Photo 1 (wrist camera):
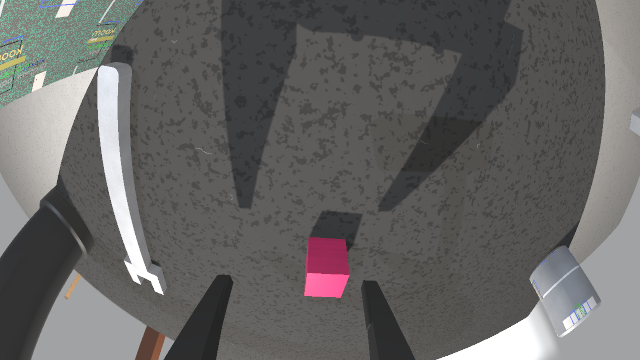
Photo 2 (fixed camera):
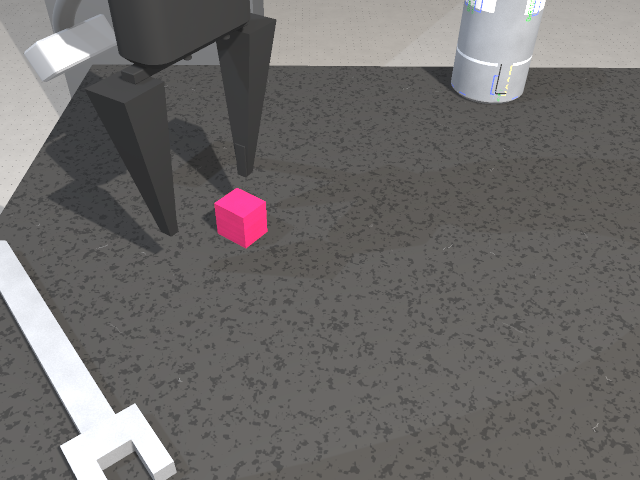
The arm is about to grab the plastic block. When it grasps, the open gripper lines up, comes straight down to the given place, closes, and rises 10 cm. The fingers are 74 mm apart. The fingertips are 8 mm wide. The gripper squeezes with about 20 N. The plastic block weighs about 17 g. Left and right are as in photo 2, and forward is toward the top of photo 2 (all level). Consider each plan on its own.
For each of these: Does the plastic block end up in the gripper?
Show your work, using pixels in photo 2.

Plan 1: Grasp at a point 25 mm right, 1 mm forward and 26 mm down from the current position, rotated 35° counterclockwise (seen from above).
Open fingertips: [249, 199] and [246, 263]
Their height above the table: 9 mm
Way in: clear.
The fingers overlap it by 20 mm from their tips.
Width at the pads: 30 mm
Once gripped, the pads press on it about 10° from head-on.
Weight: about 17 g
Center of mass: [241, 217], 5 mm horizontally from the middle of where it's gripped
The pads can hold that.
Answer: Yes.

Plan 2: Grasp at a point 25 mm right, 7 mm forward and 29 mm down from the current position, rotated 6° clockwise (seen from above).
Open fingertips: [213, 253] and [281, 203]
Their height above the table: 6 mm
Way in: clear.
The fingers overlap it by 22 mm from their tips.
Width at the pads: 23 mm
Once gripped, the pads press on it head-on.
Weight: about 17 g
Center of mass: [241, 217], 5 mm horizontally from the middle of where it's gripped
The pads can hold that.
Answer: Yes.

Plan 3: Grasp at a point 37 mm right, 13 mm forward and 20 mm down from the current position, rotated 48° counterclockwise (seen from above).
Open fingertips: [255, 184] and [276, 244]
Their height above the table: 15 mm
Way in: clear.
The fingers overlap it by 13 mm from their tips.
They meet a corner or a slope.
That's too steep for friction to hold.
Answer: No.

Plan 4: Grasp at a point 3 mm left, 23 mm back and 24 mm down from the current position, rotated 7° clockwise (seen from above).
Open fingertips: [163, 277] and [242, 223]
Their height above the table: 10 mm
Way in: a finger hits the plastic block at [237, 201].
Answer: No.

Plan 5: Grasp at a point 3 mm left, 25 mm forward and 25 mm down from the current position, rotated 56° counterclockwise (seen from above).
Open fingertips: [200, 182] and [228, 237]
Their height above the table: 10 mm
Way in: clear.
The fingers overlap it by 19 mm from their tips.
They only catch its edge, so the first finger pushes it aside.
Answer: No.

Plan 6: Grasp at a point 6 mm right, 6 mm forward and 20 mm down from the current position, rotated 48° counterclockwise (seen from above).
Open fingertips: [215, 190] and [231, 251]
Their height above the table: 15 mm
Way in: clear.
The fingers overlap it by 14 mm from their tips.
They meet a corner or a slope.
That's too steep for friction to hold.
Answer: No.
